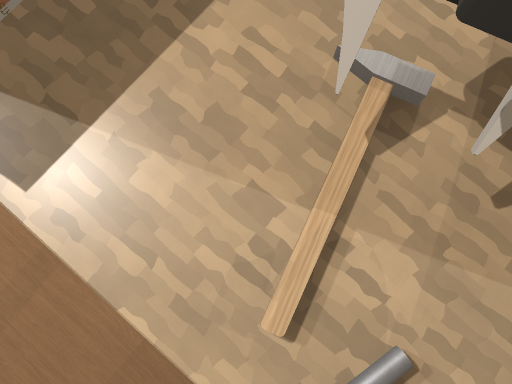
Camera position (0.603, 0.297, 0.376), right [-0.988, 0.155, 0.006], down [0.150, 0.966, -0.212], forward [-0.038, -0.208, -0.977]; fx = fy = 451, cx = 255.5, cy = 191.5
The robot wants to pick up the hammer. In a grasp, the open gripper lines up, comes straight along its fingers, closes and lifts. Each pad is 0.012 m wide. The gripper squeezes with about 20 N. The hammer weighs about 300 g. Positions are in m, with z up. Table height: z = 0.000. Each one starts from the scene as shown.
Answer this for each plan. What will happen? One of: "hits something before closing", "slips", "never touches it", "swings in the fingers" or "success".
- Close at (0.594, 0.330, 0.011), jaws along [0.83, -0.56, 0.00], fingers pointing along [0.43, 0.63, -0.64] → swings in the fingers
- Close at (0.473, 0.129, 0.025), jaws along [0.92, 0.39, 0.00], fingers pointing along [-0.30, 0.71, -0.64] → slips
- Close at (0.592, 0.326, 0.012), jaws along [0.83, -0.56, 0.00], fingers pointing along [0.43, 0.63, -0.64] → swings in the fingers
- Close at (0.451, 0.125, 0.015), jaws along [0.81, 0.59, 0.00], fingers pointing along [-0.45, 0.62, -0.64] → success
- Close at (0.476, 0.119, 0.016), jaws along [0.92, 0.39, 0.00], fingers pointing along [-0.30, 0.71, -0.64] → success
